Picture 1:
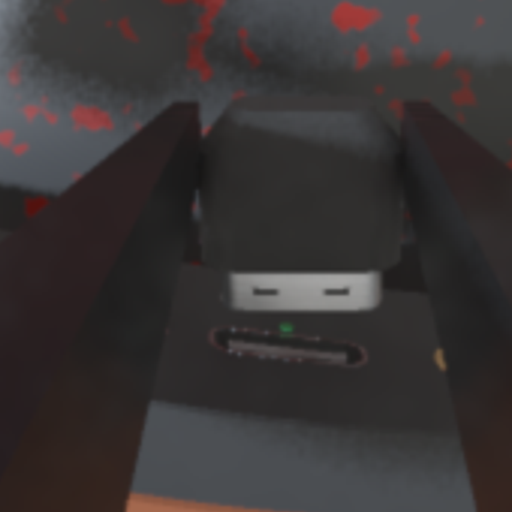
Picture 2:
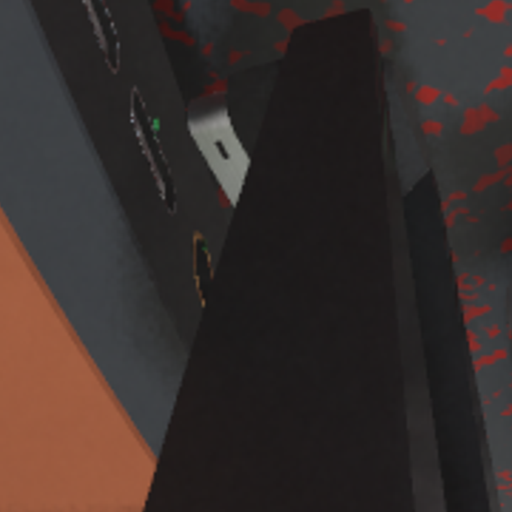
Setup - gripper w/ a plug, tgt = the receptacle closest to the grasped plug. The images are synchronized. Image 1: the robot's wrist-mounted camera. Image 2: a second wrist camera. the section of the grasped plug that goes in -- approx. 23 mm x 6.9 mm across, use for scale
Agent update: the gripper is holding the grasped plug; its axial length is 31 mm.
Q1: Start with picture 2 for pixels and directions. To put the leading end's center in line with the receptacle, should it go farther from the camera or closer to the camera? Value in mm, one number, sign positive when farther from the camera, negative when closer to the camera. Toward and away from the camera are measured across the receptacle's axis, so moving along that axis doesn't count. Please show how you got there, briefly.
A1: Picture 2: leading end at (217, 161), receptacle at (153, 153)
Picture 1: leading end at (301, 299), receptacle at (288, 346)
Let g be the gap along the axis, d the offset away from picture 2's camera, and s the offset downward in picture 2
s ≈ 2.9 mm
In picture 2 it looks 9.3 mm out along the axis: 0.97 g + 0.23 d = 9.3
In picture 1 it looks 0.5 mm across the axis (right is positive): 0.61 d + 0.8 s = 0.5
Solving: g = 10.3 mm, d = -3.0 mm
Final answer: 3.0
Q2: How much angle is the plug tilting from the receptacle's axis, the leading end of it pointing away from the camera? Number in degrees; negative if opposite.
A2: 10
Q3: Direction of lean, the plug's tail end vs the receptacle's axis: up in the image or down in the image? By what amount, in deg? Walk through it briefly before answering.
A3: Leading end at (217, 161)
30 mm back along its center line: (409, 117)
If it were straight, that would be at (414, 129)
The difference has a component of 12.5 px up in the image
At about 6.82 px/mm, that's 12.5 / 6.82 = 1.8 mm
Its tail end leans asin(1.8 / 30) = 3° that way, so its leading end points down in the image
Final answer: 3° up
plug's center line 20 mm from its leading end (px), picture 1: (301, 175)
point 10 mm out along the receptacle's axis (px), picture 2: (216, 142)
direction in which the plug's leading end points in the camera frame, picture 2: [-0.95, 0.22, 0.21]
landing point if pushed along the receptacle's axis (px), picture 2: (152, 172)
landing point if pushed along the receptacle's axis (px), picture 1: (289, 359)
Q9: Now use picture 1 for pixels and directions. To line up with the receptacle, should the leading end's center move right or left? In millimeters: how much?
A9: 0.5 mm left
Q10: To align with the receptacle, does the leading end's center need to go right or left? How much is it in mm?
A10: 0.5 mm left
